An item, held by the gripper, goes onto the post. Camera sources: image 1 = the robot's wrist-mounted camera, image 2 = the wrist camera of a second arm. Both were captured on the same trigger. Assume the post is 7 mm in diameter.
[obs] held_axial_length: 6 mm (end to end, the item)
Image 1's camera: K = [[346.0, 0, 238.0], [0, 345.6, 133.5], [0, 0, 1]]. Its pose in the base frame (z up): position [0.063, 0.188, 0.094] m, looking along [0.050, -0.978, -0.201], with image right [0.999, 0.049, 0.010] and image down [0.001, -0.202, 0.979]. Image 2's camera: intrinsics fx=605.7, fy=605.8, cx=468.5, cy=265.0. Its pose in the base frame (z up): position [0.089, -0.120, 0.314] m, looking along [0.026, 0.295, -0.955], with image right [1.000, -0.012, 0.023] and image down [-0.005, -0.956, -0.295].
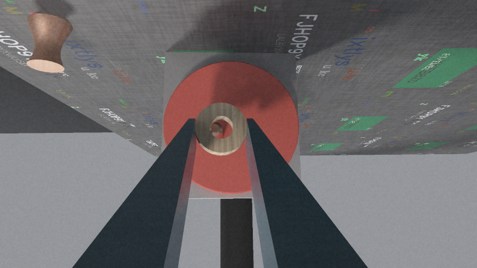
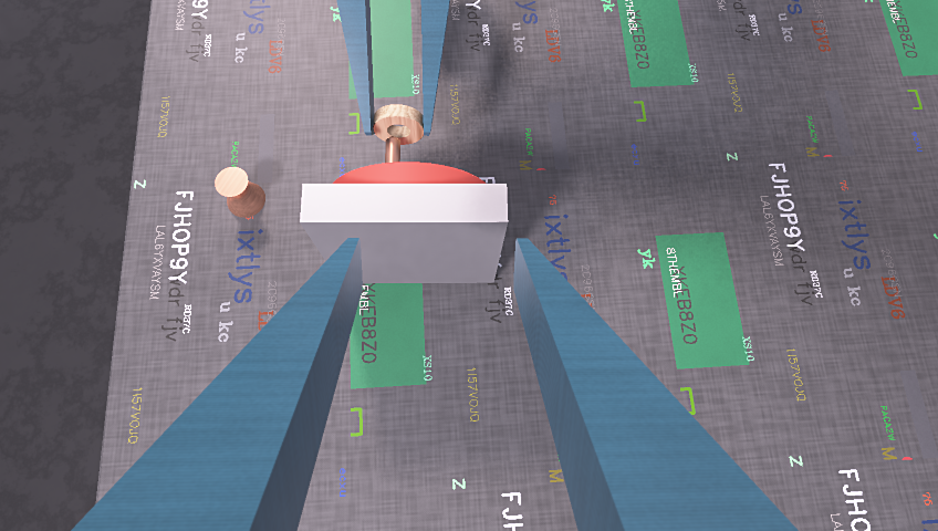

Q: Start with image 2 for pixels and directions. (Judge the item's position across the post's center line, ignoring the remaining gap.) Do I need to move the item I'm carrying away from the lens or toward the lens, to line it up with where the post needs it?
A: I need to move it away from the lens.
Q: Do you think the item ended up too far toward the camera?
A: Yes
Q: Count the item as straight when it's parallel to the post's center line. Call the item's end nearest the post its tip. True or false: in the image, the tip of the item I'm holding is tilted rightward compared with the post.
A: False
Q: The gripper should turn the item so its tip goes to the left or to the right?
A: So the tip goes to the right.
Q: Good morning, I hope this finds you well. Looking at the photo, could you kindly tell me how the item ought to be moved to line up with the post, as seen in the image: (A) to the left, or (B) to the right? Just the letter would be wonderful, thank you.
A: A
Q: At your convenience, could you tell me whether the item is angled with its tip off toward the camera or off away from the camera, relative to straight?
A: Toward
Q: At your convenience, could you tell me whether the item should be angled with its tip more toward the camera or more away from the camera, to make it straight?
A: Away
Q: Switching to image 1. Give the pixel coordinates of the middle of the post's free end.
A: [215, 128]
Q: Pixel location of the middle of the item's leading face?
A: [220, 130]
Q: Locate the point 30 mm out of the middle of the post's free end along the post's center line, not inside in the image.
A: [214, 112]
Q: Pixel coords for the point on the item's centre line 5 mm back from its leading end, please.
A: [221, 127]
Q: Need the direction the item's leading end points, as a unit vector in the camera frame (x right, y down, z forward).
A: [-0.08, 0.27, 0.96]
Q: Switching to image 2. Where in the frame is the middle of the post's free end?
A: [393, 138]
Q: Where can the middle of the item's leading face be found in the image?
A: [398, 131]
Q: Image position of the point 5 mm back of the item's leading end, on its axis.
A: [399, 122]
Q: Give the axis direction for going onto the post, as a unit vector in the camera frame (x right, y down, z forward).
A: [0.01, 0.96, -0.29]
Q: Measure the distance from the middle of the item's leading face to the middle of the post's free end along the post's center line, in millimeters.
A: 3
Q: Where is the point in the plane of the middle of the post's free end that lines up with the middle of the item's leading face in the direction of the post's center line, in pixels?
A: [398, 136]
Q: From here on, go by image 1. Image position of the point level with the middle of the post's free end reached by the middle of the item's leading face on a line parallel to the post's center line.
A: [220, 132]
